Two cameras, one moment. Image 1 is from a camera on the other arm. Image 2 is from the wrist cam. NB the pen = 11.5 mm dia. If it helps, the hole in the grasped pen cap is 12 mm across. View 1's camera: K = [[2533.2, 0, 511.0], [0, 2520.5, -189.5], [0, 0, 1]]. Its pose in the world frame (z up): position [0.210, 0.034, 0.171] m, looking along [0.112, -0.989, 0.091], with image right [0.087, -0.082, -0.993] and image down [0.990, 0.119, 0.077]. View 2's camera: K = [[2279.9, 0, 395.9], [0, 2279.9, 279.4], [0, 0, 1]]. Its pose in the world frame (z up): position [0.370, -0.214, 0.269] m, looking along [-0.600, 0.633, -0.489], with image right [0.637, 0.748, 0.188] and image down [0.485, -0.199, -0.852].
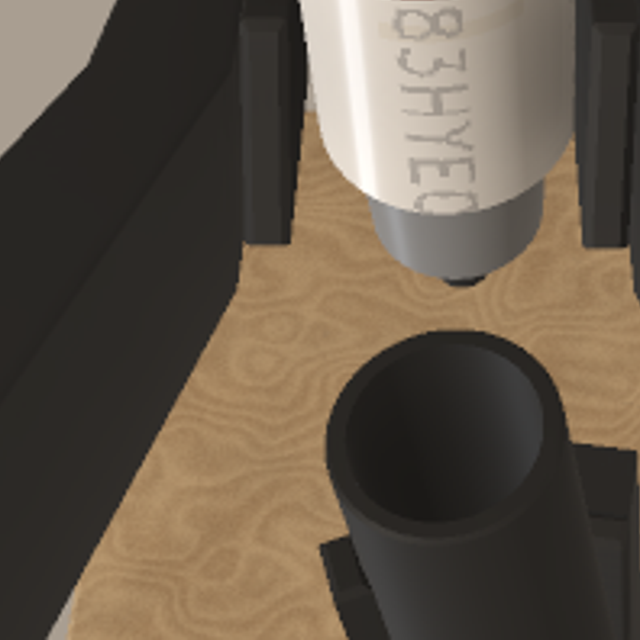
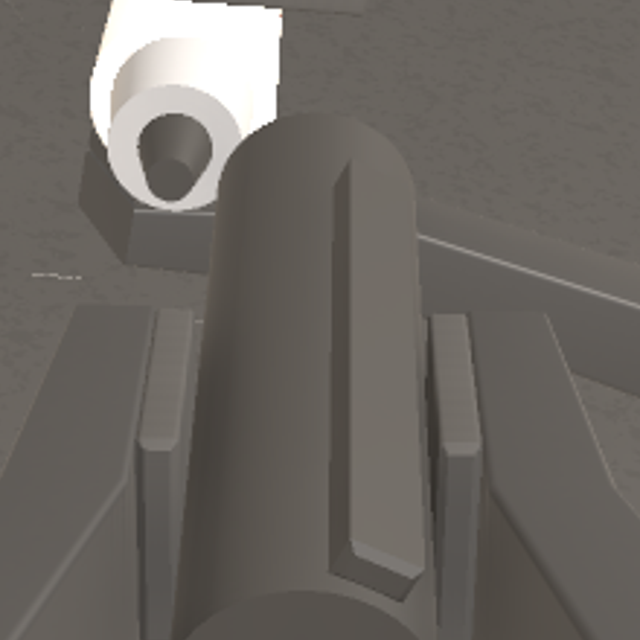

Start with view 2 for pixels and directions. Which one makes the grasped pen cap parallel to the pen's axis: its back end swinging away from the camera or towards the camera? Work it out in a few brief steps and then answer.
Leading end at (316, 199)
30 mm back along its center line: (310, 431)
If it were straight, that would be at (313, 393)
The difference has a component of 39.6 px away from the camera
At about 14.23 px/mm, that's 39.6 / 14.23 = 2.8 mm
Its back end leans asin(2.8 / 30) = 5° that way, so its leading end points towards the camera
Answer: Towards
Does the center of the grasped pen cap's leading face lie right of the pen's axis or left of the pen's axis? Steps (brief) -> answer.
Leading end at (316, 199), pen at (169, 180)
Gap along the axis ≈ 1.5 mm
Pushed straight on, it lands at (316, 191)
Its miss has a component of 146.8 px right
Scale that way ≈ 13.58 px/mm
Offset = 146.8 / 13.58 = 10.8 mm
Answer: Right
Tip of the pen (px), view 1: (463, 264)
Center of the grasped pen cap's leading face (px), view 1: (443, 431)
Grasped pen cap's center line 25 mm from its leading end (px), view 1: (500, 623)
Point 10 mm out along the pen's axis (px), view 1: (471, 349)
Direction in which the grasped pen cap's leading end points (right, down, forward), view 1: [-0.13, -0.69, -0.71]
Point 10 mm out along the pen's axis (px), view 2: (160, 236)
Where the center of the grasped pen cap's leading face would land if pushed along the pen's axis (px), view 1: (442, 418)
